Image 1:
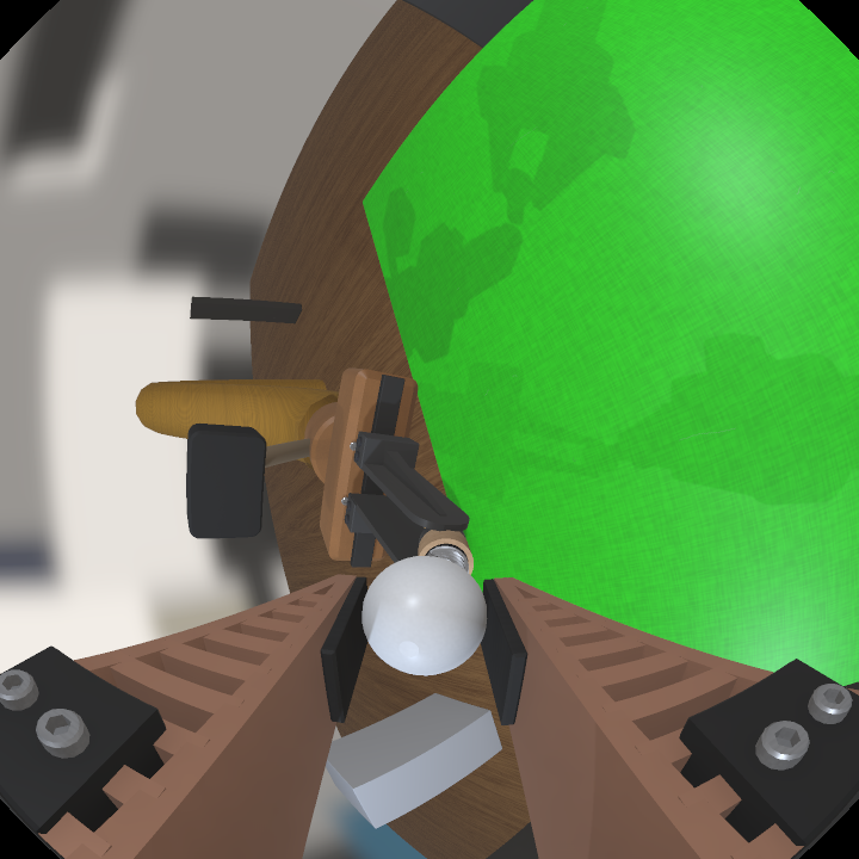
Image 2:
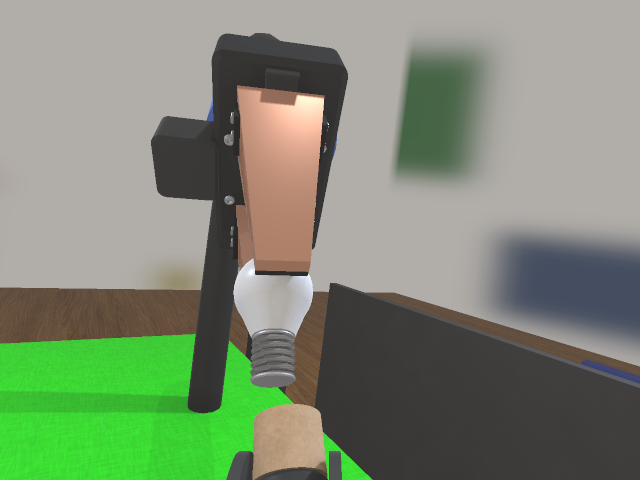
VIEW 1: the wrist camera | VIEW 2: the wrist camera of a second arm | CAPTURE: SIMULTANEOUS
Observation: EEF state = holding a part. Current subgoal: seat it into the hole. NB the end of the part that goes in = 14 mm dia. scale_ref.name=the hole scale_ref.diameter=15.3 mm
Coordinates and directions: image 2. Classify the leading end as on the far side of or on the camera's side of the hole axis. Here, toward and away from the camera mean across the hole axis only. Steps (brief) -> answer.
Image 2: leading end at (272, 381), hole at (287, 419)
Image 1: leading end at (446, 566), hole at (445, 565)
Let g be the gap along the axis, d the offset away from image 2's camera, and s the offset to the right in image 2
s ≈ -3.9 mm
In image 2 it looks 10.6 mm out along the axis: 0.92 g - 0.39 d - 0.01 s = 10.6
In image 1 it looks 0.3 mm across the axis (right is positive): 0.97 d - 0.25 s = 0.3
Solving: g = 11.2 mm, d = -0.7 mm
Answer: camera's side

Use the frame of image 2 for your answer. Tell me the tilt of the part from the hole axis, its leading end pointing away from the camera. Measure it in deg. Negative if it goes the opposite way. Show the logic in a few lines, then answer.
Leading end at (272, 381)
30 mm back along its center line: (273, 293)
If it were straight, that would be at (271, 302)
The difference has a component of 11.2 px towards the camera
At about 1.83 px/mm, that's 11.2 / 1.83 = 6.1 mm
Its tail end leans asin(6.1 / 30) = 12° that way, so its leading end points away from the camera
Answer: 12
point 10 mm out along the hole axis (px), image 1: (447, 576)
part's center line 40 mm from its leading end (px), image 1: (414, 637)
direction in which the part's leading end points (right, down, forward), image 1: [0.20, 0.00, 0.98]
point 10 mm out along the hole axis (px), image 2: (286, 385)
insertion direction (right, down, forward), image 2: [0.11, 0.66, -0.74]
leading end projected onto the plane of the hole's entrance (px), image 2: (273, 419)
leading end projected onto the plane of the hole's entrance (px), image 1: (444, 554)
